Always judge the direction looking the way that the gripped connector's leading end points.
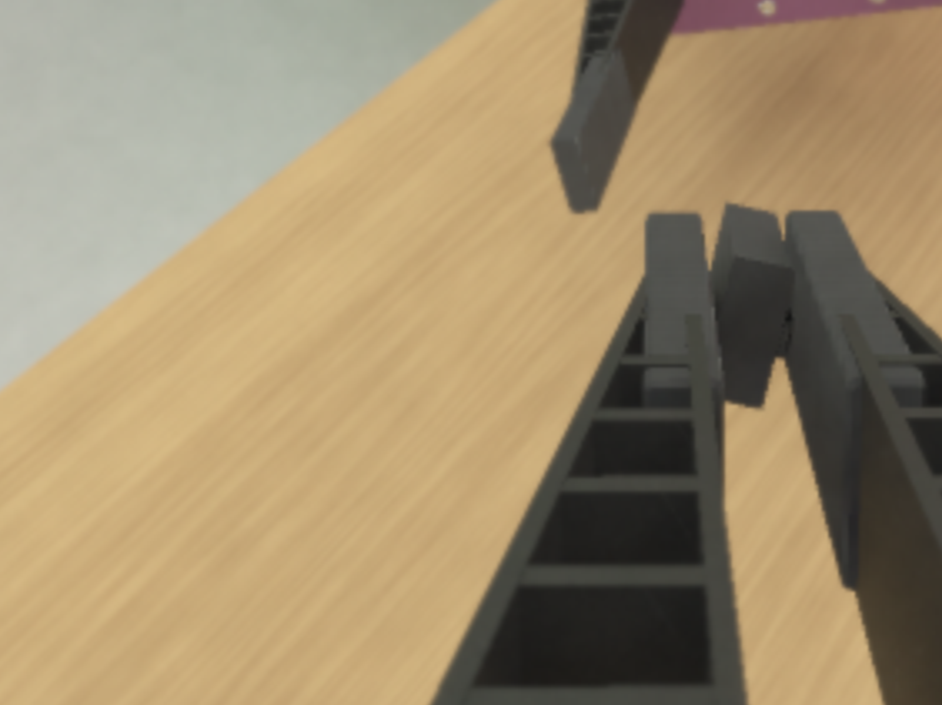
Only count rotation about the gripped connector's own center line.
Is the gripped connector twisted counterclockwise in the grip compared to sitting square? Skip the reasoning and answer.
no

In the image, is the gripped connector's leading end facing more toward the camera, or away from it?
away

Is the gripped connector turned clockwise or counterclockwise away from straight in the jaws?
clockwise
